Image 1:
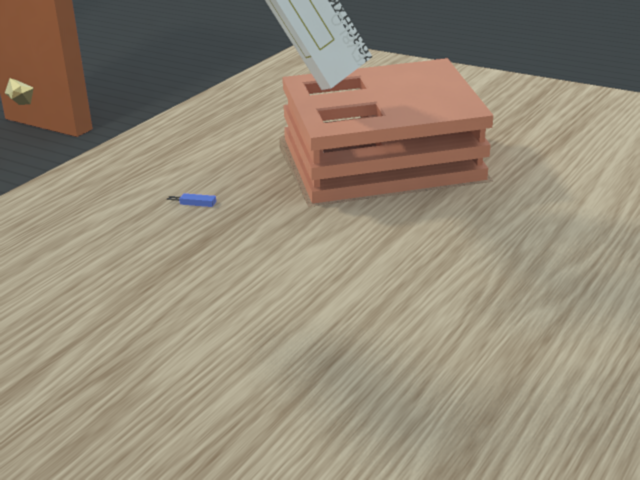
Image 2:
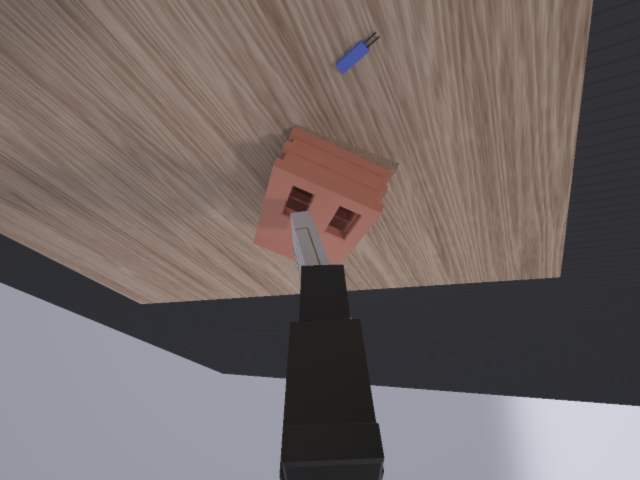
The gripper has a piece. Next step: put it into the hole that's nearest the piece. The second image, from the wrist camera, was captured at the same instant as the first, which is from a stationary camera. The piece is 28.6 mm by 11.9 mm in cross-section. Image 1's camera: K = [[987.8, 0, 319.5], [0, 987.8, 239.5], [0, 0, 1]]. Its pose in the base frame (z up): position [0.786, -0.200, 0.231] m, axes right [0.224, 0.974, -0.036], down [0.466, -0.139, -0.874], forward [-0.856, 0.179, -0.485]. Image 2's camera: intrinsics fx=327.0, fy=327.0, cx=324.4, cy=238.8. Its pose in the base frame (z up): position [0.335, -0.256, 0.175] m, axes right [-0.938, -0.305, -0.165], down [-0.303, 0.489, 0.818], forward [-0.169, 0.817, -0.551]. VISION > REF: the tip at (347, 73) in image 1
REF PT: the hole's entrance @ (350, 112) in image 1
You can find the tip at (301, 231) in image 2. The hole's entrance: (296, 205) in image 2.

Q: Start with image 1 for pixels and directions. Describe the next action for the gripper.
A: Tilt the piece's rear end 32 degrees to the right and 14 degrees nearer to the camera, pivoting on its tip. Twist it 20 degrees clockwise, as seen from its rear end. Move the piece 1.8 mm to the right and 8.9 mm nearer to the camera. Then push it straight in.
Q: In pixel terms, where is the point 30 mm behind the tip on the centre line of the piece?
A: (316, 23)
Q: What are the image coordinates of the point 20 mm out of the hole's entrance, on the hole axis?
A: (350, 76)
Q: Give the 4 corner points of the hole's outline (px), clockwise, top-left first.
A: (317, 109), (376, 102), (383, 115), (324, 122)
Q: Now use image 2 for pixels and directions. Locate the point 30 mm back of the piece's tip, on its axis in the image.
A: (310, 259)
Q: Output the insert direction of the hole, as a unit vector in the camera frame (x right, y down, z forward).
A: [0.26, -0.78, 0.57]
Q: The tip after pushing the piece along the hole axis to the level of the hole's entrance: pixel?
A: (309, 211)
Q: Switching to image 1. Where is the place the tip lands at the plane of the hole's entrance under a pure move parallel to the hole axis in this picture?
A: (347, 104)
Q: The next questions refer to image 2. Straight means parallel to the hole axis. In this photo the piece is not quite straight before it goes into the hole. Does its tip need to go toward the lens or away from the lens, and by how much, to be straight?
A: Toward the lens, 29°
